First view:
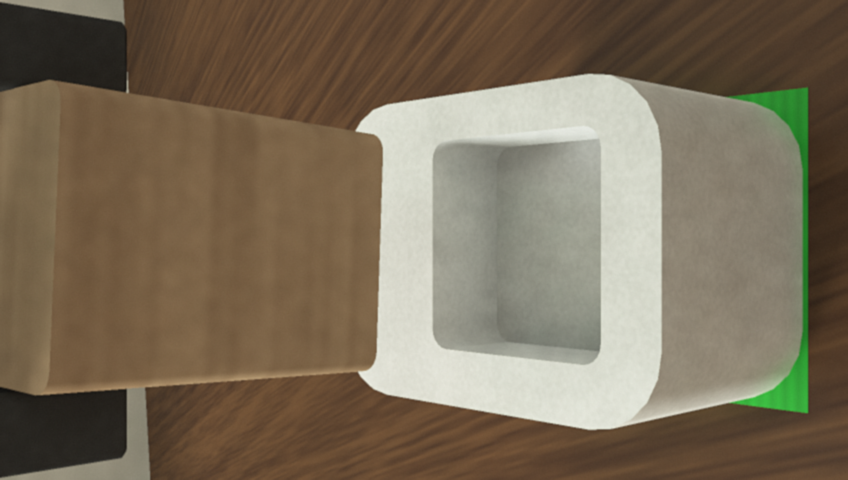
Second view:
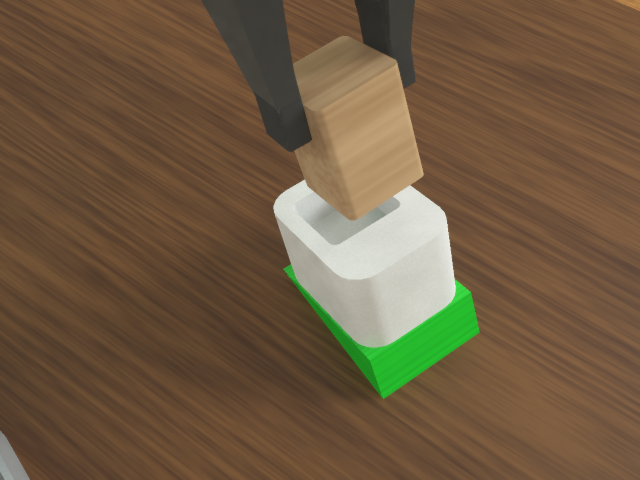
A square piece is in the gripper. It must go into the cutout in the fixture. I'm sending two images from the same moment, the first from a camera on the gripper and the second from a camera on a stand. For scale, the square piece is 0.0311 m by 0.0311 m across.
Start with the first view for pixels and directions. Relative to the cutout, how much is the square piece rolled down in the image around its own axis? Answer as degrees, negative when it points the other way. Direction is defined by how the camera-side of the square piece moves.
0.0

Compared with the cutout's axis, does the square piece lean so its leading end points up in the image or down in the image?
down

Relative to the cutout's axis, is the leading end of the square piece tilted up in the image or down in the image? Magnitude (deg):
2.4 deg down

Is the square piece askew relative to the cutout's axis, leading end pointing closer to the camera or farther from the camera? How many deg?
3.1 deg farther

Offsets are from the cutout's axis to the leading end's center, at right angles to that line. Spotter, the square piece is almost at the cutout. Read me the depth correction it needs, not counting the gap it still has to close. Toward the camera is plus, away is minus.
+18 mm
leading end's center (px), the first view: (302, 251)
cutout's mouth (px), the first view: (509, 245)
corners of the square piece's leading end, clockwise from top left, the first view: (240, 147), (383, 132), (376, 373), (232, 353)
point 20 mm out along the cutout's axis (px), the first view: (406, 245)
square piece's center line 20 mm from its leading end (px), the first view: (178, 245)
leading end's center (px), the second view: (363, 179)
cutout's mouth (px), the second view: (345, 205)
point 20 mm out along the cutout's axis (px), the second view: (335, 164)
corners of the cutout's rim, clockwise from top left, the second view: (289, 206), (355, 167), (403, 204), (333, 247)
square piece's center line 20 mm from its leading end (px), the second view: (349, 132)
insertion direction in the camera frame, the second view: [0.21, 0.71, 0.68]
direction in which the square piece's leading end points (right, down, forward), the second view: [0.27, 0.71, 0.65]
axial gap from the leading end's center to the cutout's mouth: 23 mm
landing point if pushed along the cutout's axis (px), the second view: (374, 227)
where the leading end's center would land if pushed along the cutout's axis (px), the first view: (423, 250)

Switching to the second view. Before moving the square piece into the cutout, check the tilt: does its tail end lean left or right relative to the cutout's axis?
left

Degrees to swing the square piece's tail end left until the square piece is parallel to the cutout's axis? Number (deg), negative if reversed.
-3.6

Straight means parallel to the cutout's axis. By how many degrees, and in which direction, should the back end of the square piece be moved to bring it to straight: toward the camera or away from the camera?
1.7°, toward the camera

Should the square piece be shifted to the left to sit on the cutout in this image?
Yes

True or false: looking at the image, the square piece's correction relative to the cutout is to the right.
False
